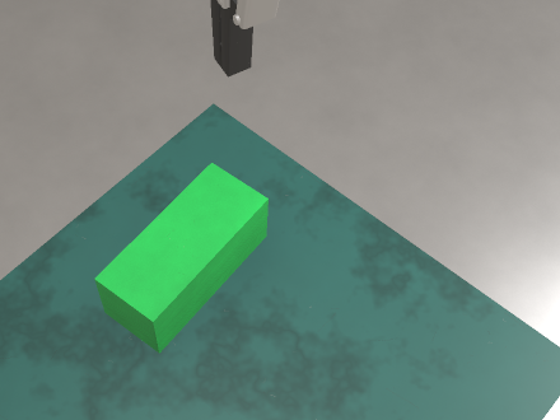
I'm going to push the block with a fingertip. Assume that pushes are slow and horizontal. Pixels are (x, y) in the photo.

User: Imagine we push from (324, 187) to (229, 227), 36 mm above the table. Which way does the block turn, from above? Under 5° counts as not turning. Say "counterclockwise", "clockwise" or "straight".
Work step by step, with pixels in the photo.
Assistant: In the photo, it goes mostly left.
The center of mass is at (186, 256). Projected to the push's height, it's at (185, 247).
The push's line passes through the center of mass.
Pushing left, through the center of mass, slides it with almost no turn.
Answer: straight
